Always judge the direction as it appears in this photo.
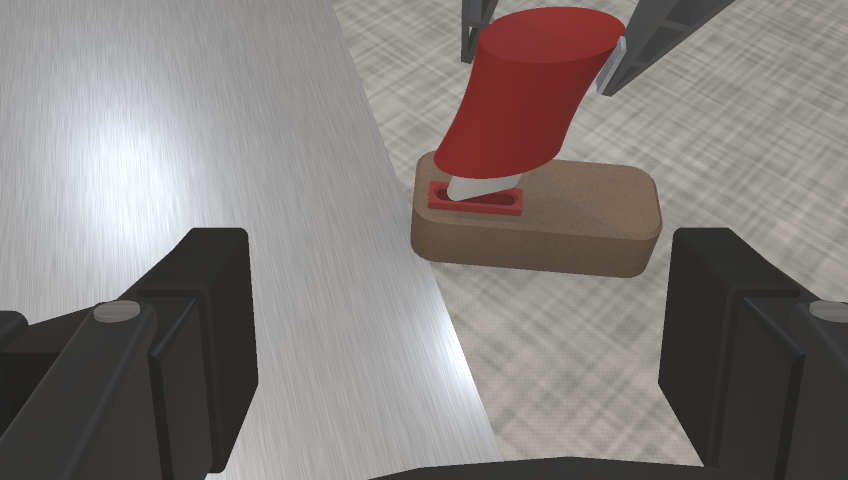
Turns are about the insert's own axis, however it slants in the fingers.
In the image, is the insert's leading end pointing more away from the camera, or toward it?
away

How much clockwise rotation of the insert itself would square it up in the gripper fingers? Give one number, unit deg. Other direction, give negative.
+29

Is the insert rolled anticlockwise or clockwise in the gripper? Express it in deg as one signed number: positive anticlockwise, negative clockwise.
+29
